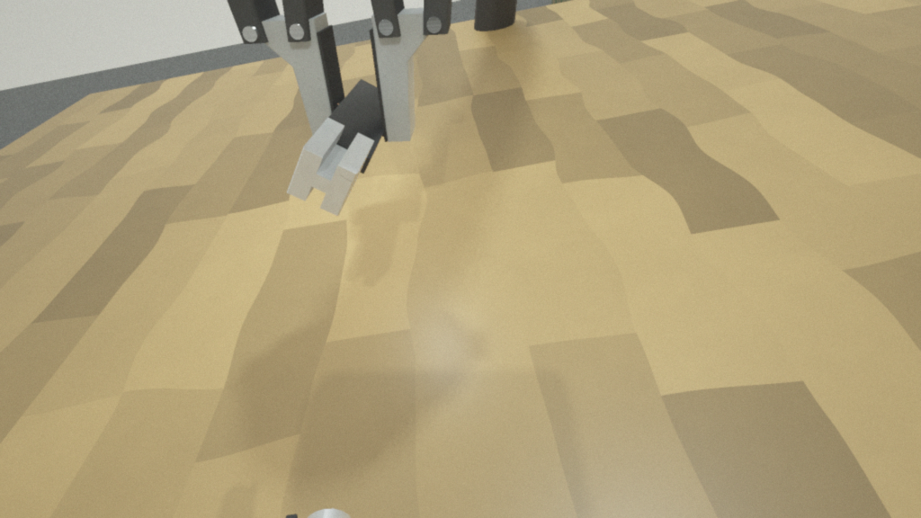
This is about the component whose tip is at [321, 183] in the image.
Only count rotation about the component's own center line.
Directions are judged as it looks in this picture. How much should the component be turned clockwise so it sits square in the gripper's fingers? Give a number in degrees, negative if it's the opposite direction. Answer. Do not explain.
-31

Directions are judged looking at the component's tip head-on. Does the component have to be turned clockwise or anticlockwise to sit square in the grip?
anticlockwise
